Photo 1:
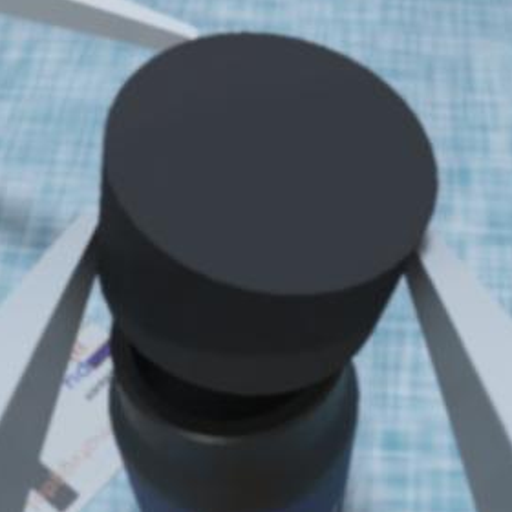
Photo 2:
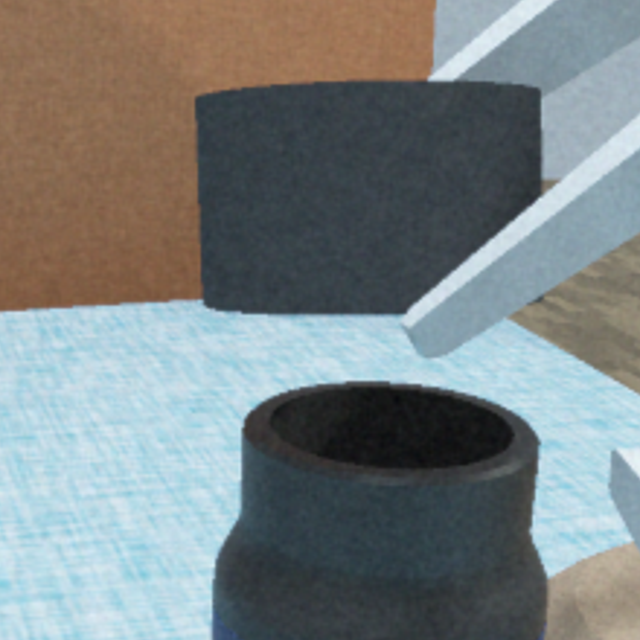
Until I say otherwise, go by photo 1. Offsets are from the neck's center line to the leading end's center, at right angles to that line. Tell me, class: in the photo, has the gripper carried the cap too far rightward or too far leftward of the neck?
It has carried it too far rightward.
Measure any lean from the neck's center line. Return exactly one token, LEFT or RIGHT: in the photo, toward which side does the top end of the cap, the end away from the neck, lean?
RIGHT
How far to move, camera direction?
2.1 mm toward the camera.
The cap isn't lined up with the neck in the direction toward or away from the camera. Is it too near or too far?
Too far
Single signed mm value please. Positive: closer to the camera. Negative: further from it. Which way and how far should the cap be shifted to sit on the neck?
2.1
